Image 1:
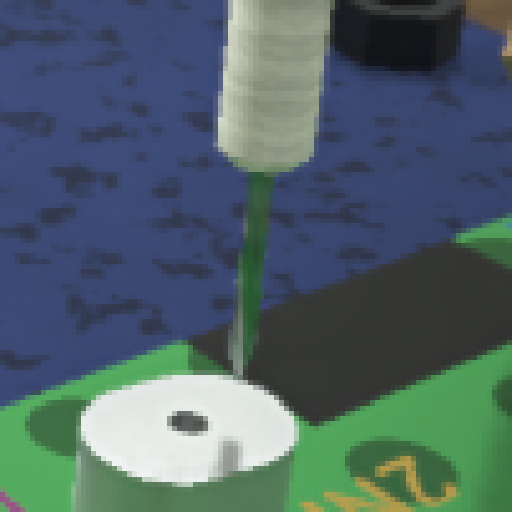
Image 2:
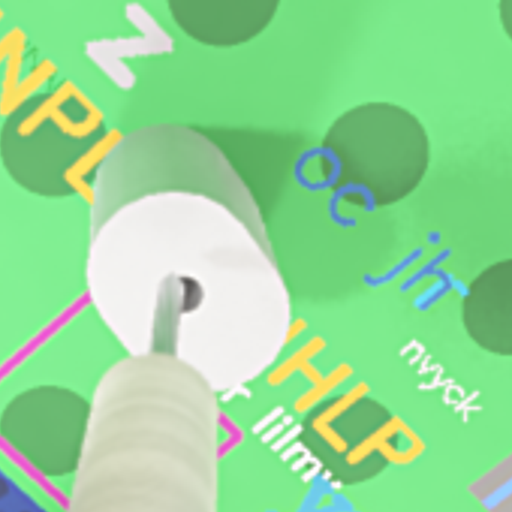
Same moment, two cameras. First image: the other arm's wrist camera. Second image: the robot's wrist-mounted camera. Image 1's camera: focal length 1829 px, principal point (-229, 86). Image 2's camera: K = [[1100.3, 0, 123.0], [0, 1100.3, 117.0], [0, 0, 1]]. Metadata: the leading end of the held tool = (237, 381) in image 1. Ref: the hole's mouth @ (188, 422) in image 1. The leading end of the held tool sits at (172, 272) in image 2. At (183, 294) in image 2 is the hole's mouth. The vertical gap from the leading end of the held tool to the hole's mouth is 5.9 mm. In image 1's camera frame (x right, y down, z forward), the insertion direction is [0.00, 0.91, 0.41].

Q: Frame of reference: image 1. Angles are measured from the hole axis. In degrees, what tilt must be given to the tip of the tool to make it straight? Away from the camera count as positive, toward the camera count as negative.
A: +5°

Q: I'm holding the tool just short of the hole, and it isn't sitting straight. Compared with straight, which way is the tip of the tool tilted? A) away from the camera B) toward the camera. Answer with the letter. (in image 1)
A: B

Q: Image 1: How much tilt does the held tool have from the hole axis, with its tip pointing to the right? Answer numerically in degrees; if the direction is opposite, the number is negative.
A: 0

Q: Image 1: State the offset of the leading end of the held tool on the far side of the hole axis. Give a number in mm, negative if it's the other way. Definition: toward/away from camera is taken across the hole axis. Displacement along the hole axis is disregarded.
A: 2.1

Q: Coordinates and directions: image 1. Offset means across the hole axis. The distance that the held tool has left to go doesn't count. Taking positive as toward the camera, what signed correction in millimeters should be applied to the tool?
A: +2.1 mm

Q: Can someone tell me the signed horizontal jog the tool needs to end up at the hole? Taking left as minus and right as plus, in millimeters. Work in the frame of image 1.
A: -5.4 mm

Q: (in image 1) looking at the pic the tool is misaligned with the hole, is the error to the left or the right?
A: to the right
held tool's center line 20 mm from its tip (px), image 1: (254, 234)
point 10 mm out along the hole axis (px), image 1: (196, 355)
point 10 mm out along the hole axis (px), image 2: (187, 330)
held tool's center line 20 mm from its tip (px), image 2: (162, 350)
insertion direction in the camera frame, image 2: [0.00, -0.26, 0.97]
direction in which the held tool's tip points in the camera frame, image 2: [0.09, -0.26, 0.96]
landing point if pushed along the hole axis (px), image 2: (170, 253)
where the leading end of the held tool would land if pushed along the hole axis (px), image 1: (232, 420)
